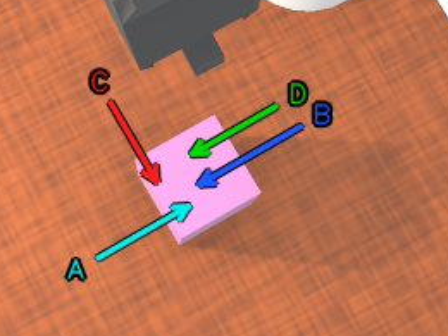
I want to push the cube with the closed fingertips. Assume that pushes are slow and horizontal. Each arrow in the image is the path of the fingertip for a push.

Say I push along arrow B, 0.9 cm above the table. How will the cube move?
It slides along with almost no turn.
